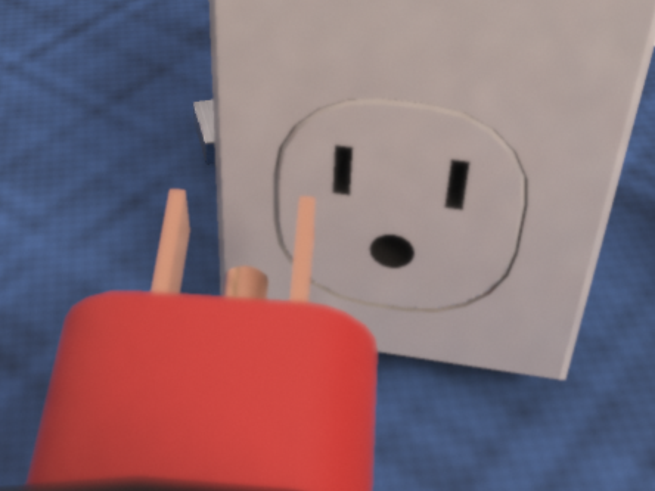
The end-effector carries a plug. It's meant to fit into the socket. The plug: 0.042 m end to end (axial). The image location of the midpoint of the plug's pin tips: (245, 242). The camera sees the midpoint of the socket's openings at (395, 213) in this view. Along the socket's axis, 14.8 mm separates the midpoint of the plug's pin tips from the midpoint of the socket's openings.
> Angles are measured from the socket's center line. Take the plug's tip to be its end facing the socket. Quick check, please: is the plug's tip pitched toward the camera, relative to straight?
Yes
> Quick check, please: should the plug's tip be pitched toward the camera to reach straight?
No
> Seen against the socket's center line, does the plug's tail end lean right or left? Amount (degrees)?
Right, 8 degrees
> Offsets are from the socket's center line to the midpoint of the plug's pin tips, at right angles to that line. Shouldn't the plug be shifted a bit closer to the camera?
No
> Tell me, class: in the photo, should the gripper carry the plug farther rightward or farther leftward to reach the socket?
It should carry it farther rightward.
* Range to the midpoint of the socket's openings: 13.1 cm
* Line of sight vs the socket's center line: 40 degrees
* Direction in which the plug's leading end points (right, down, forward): [0.10, -0.80, 0.59]
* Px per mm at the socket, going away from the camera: 6.8
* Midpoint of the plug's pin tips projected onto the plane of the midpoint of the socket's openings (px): (274, 156)
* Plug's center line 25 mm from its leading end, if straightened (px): (181, 428)
